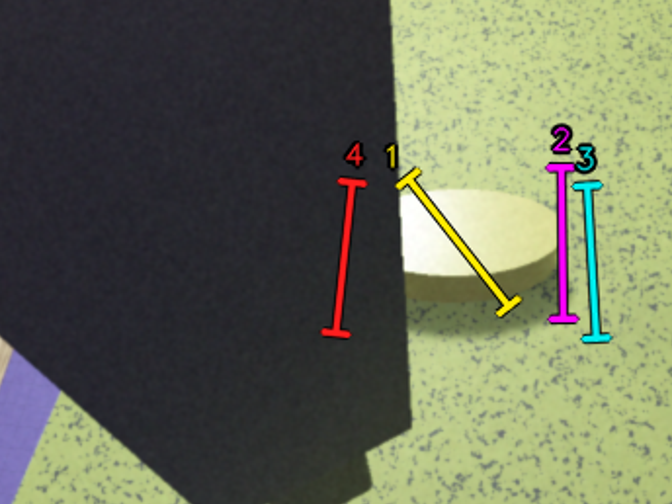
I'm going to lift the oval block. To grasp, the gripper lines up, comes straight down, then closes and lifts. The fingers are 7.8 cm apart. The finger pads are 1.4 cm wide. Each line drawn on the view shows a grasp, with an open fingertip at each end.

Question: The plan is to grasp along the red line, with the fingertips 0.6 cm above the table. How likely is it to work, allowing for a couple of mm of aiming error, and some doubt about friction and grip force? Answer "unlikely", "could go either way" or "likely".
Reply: unlikely
